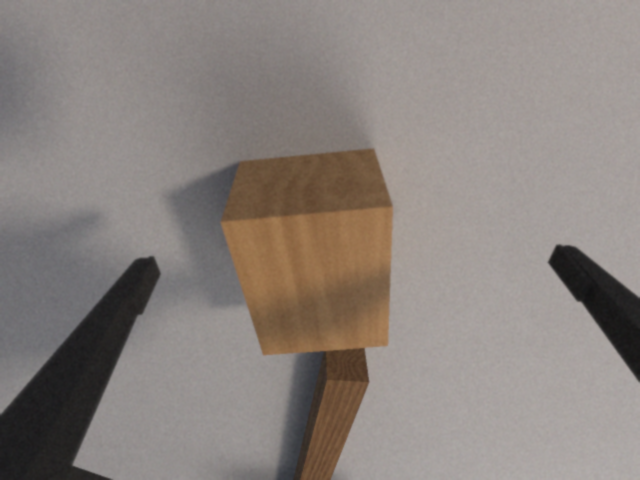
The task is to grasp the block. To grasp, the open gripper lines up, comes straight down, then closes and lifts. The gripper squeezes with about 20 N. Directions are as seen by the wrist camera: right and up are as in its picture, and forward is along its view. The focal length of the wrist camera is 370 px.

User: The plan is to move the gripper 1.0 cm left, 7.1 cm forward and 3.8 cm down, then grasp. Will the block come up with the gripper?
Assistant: No

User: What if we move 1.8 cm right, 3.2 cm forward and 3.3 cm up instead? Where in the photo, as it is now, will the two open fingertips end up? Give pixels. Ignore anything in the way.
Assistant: (247, 164) and (543, 156)

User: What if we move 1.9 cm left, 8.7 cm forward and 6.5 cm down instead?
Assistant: (195, 381) and (405, 374)

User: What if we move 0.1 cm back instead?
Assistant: (156, 264) and (553, 253)

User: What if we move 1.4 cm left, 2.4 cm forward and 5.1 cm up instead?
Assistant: (145, 107) and (463, 98)
